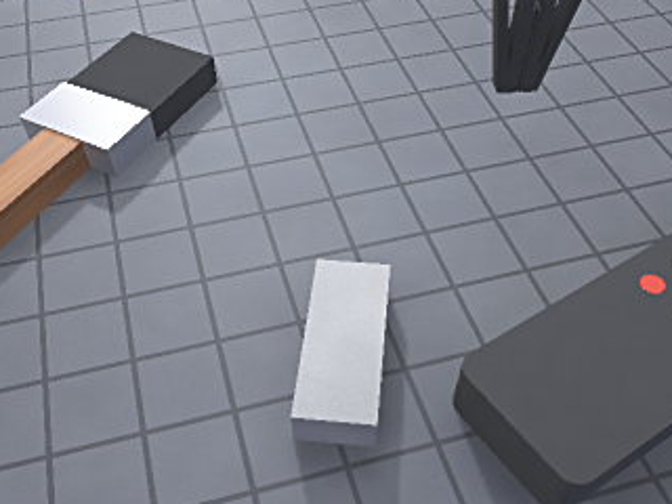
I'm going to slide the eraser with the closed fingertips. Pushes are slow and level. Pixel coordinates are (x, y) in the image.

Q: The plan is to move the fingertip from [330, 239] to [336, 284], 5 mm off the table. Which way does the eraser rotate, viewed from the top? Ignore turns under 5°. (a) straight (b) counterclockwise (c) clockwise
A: a
